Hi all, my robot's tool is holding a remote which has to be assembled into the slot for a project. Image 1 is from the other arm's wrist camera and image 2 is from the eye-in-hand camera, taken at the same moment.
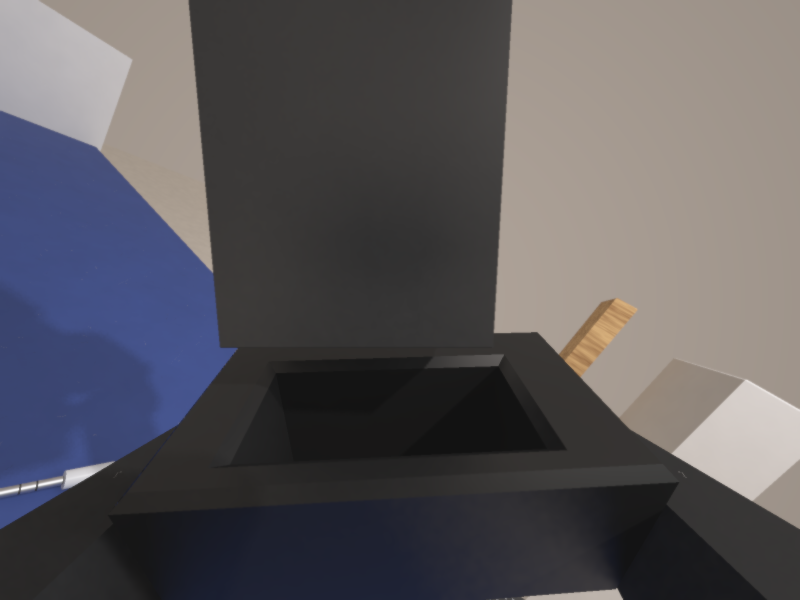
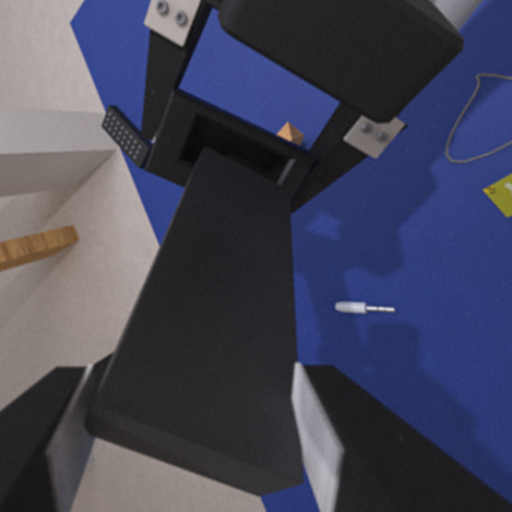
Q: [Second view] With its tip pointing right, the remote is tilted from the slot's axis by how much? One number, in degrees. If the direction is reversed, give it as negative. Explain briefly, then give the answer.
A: Tip at (238, 183)
50 mm back along its center line: (225, 255)
If it were straight, that would be at (245, 225)
The difference has a component of 18.3 px left
At about 3.13 px/mm, that's 18.3 / 3.13 = 5.8 mm
Its rear end leans asin(5.8 / 50) = 7° that way, so its tip points right
So: 7

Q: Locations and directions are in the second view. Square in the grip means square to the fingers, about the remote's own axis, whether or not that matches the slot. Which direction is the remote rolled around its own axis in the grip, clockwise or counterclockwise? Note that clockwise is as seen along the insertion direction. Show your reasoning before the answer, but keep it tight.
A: Across its tip, its midline runs from (196, 161) to (279, 203)
Square in the fingers, that would run from (193, 178) to (286, 187)
So it's rolled about 24° clockwise
So: clockwise

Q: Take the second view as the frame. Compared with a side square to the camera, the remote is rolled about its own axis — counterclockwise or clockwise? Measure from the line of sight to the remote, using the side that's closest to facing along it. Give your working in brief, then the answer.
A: Across its tip, its midline runs from (196, 161) to (279, 203)
Square to the camera, that would run from (193, 175) to (285, 190)
So it's rolled about 19° clockwise
So: clockwise

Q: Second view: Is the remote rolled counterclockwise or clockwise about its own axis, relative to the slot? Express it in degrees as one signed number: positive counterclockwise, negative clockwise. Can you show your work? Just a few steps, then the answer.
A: Across its tip, its midline runs from (196, 161) to (279, 203)
Matched to the slot, that would run from (196, 163) to (280, 201)
So it's rolled about 2° clockwise
So: -2

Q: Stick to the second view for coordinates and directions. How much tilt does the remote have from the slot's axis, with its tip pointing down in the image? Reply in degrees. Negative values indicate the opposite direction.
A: -14

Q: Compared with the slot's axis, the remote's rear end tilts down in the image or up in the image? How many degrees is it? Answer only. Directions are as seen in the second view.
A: down, 14°

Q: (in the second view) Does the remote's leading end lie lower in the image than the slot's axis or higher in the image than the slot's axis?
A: lower
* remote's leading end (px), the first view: (363, 334)
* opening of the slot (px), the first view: (391, 397)
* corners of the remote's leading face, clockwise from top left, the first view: (219, 348), (265, 323), (467, 323), (493, 348)
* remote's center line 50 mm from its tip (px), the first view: (358, 19)
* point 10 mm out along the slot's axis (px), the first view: (390, 348)
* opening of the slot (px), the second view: (235, 160)
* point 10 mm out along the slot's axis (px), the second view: (236, 165)
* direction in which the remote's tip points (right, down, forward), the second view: [0.19, -0.64, 0.74]
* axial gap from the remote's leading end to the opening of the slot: 8.8 mm
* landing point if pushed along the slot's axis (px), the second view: (238, 178)
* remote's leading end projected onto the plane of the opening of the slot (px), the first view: (365, 373)
